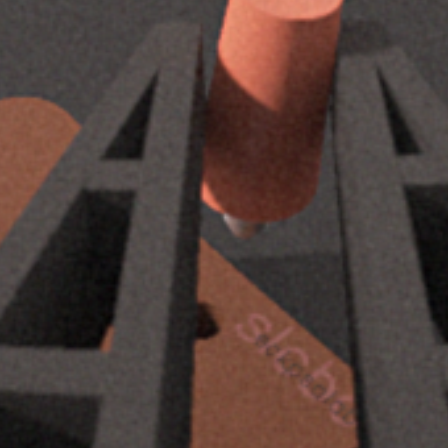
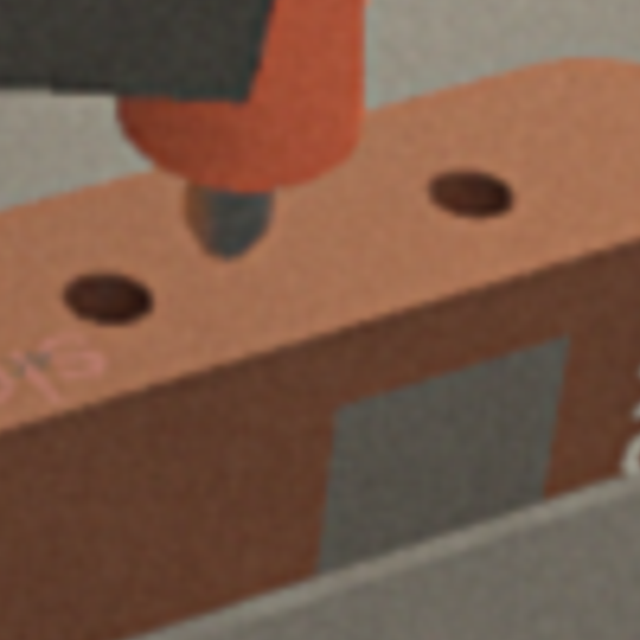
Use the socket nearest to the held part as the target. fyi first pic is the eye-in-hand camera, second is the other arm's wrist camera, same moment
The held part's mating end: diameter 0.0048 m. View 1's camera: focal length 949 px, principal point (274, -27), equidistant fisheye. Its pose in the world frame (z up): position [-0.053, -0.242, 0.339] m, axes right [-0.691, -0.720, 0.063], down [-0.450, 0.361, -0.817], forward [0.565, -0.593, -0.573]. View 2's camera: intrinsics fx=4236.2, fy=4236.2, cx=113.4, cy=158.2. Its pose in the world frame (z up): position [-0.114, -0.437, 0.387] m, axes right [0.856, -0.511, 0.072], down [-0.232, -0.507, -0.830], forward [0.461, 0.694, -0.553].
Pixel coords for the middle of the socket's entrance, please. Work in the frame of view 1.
(200, 320)
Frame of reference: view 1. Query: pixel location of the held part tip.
(244, 228)
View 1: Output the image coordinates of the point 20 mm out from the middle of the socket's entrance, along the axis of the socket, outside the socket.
(201, 199)
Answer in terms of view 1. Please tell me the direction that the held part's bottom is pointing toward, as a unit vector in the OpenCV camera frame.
[-0.14, 0.82, 0.56]
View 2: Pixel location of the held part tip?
(224, 243)
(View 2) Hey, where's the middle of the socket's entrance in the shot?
(108, 299)
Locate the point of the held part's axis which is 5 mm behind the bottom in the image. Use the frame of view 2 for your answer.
(232, 168)
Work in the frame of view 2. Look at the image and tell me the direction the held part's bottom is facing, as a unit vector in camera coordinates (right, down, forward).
[-0.06, 0.79, 0.61]
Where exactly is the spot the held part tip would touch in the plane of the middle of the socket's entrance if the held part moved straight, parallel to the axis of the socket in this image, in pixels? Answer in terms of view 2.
(211, 367)
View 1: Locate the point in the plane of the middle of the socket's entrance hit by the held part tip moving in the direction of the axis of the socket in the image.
(241, 273)
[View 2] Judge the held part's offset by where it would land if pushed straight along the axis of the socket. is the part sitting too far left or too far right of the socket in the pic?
too far right
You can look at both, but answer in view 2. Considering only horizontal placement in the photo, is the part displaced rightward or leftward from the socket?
It's displaced rightward.
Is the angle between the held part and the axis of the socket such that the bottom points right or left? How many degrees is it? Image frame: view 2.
0.2° right
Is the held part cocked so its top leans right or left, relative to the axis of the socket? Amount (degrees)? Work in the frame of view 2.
0.2° left
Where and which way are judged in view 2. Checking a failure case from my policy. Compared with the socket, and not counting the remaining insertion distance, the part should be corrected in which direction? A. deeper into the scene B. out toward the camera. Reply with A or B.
A
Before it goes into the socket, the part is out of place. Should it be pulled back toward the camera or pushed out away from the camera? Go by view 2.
Pushed out
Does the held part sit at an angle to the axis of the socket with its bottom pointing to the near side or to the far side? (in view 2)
Far side
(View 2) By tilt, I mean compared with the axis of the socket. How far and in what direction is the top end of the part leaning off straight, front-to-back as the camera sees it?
4.3° toward the camera
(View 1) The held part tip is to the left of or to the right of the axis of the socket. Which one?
Right
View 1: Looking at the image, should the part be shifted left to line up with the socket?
Yes
